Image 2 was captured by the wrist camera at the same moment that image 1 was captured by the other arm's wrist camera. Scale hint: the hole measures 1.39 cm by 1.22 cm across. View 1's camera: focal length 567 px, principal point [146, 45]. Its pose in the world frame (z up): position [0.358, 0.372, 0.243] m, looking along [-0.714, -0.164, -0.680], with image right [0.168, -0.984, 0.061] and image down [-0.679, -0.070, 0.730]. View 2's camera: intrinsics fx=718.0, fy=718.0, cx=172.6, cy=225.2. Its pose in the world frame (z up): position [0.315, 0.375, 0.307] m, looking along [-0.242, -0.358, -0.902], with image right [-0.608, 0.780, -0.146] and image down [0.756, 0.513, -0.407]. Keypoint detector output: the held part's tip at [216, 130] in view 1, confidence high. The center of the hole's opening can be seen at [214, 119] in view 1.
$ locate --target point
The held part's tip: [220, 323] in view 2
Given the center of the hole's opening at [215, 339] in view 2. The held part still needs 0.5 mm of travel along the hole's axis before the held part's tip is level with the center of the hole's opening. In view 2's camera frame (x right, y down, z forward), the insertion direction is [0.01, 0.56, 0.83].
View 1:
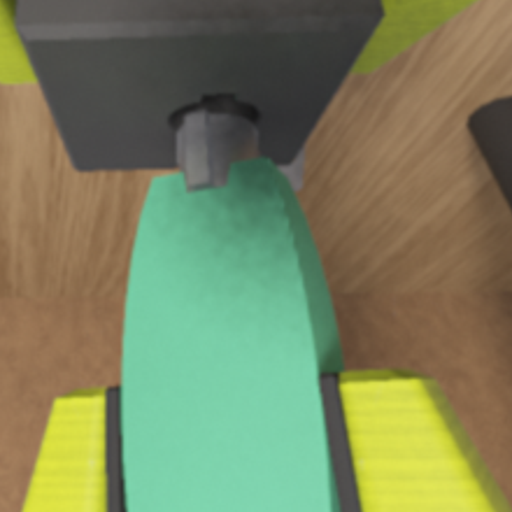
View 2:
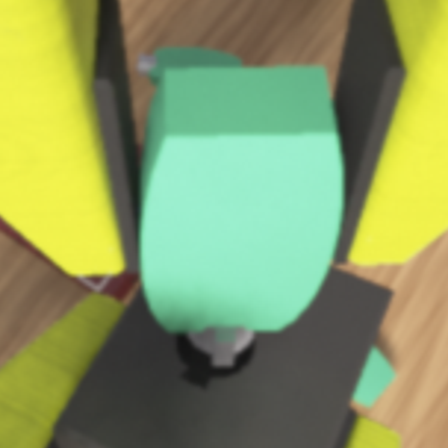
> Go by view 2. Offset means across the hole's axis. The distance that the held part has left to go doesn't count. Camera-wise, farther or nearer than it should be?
Farther

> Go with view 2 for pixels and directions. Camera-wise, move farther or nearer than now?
Nearer

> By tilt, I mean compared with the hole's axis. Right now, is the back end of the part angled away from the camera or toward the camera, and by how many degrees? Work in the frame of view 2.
Toward the camera, 2.6 degrees

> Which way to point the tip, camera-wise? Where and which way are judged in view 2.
Toward the camera.

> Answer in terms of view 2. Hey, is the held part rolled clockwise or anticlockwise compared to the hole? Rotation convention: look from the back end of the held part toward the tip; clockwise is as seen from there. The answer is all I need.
Anticlockwise

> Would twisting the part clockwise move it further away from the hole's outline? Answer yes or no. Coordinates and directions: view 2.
No

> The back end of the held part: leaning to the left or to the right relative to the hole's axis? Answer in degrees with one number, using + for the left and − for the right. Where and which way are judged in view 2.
-0.6

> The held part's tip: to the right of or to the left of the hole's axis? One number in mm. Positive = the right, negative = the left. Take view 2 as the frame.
0
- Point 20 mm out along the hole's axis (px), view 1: [228, 277]
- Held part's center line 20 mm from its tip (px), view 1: [227, 284]
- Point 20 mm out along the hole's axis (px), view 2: [221, 274]
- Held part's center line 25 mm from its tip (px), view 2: [230, 242]
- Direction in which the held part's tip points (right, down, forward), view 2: [0.00, 0.52, 0.85]
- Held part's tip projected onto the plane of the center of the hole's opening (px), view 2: [219, 324]
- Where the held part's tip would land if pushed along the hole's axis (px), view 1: [216, 127]
